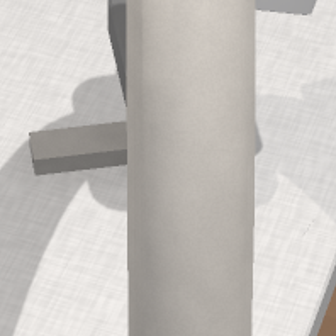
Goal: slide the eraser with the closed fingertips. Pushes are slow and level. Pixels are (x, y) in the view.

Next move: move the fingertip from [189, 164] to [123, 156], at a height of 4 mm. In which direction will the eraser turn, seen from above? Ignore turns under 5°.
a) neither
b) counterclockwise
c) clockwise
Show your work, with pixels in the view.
In the view, it goes mostly left.
The center of mass is at [81, 148].
The push's line passes through the center of mass.
Pushing left, through the center of mass, slides it with almost no turn.
Answer: a
